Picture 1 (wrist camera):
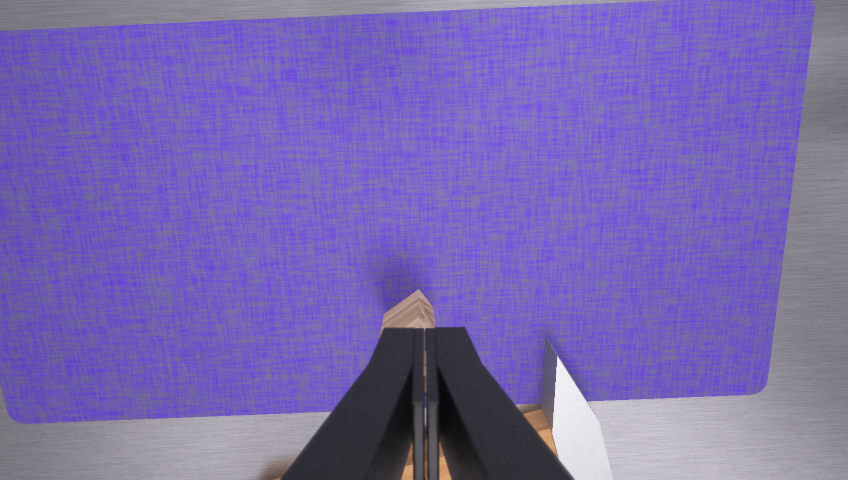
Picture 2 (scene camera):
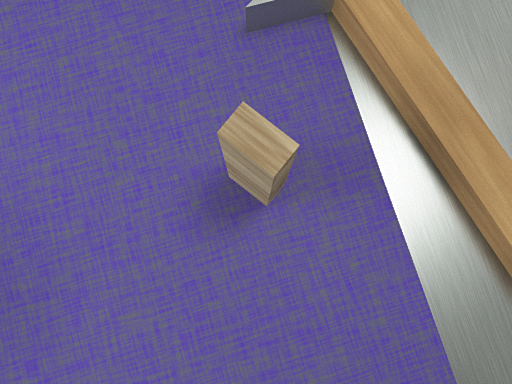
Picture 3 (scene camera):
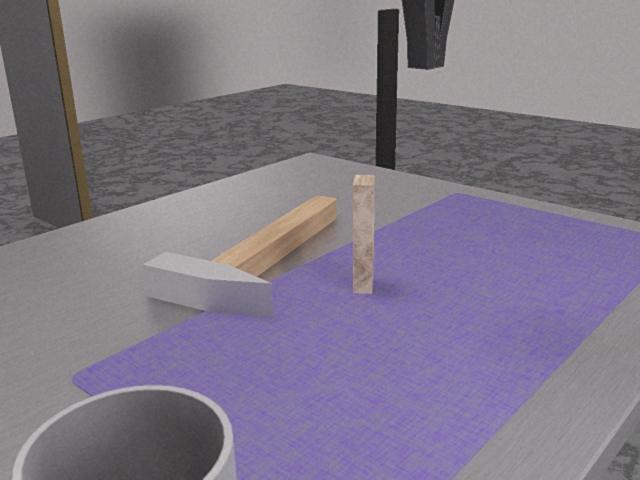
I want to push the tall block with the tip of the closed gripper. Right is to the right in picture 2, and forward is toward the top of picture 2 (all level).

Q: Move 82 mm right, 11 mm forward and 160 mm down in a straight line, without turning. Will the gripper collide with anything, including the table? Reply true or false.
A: true
